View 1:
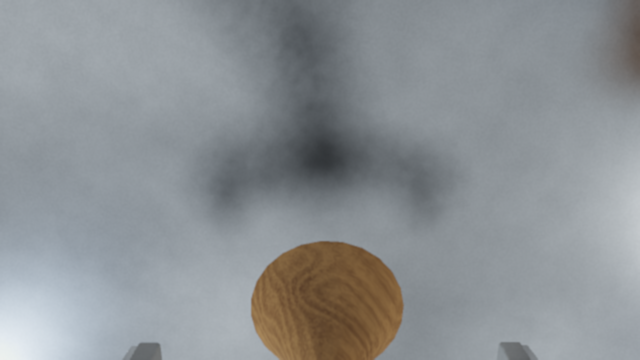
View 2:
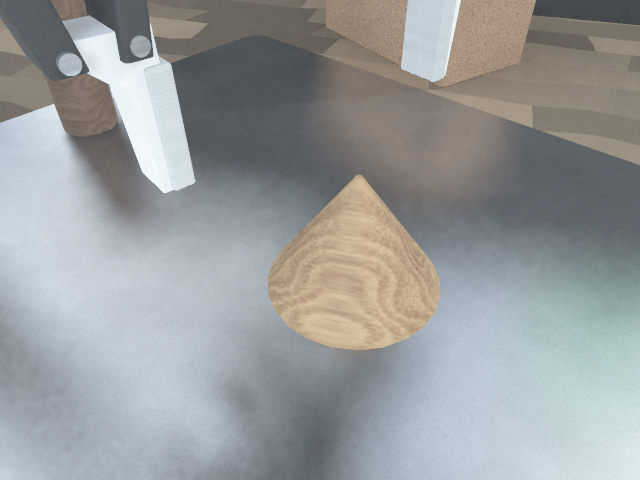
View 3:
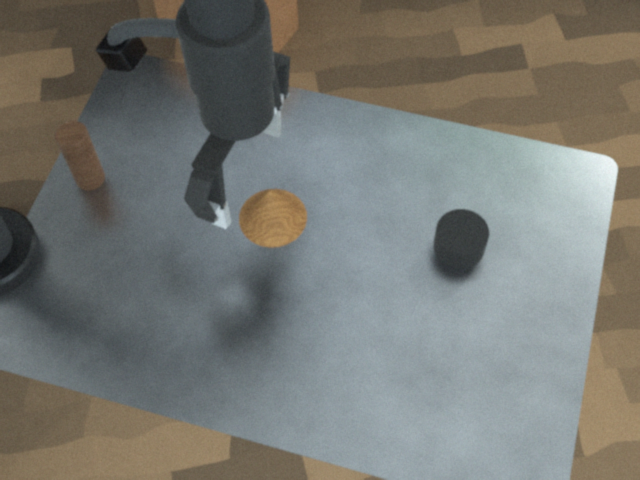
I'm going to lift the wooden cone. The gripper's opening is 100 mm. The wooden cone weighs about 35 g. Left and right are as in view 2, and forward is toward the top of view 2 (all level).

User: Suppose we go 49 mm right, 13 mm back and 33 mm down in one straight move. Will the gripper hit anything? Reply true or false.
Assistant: false
